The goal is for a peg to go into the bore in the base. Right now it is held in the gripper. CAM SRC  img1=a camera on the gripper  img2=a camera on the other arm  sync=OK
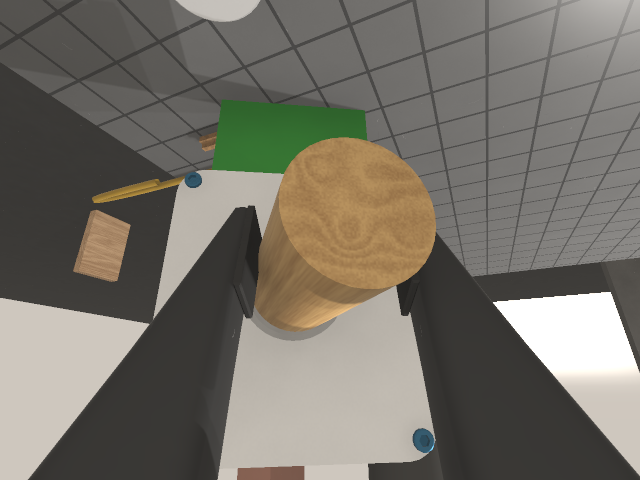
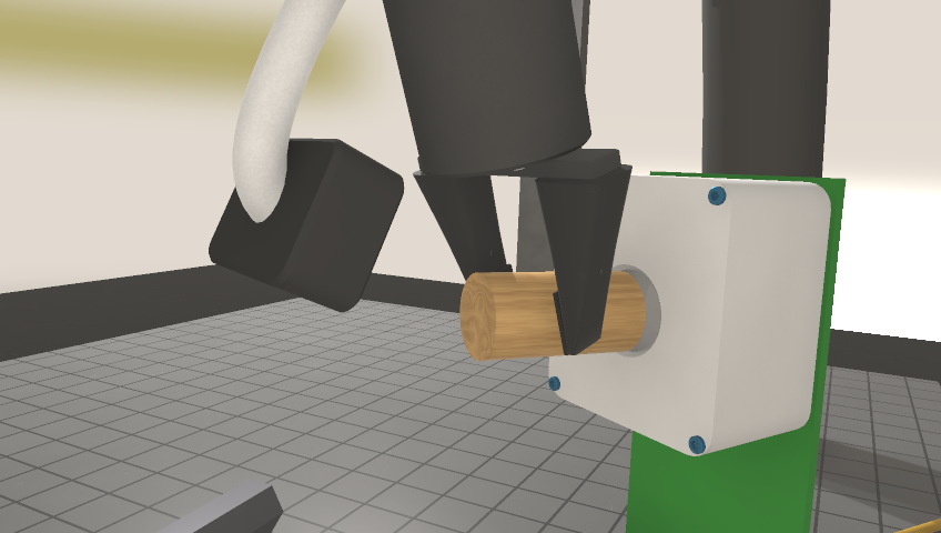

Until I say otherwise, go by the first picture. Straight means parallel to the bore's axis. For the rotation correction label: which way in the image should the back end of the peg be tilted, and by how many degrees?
Left, 8.6°

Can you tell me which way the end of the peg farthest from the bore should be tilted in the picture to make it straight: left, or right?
Left

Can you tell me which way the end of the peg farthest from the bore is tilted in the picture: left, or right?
Right
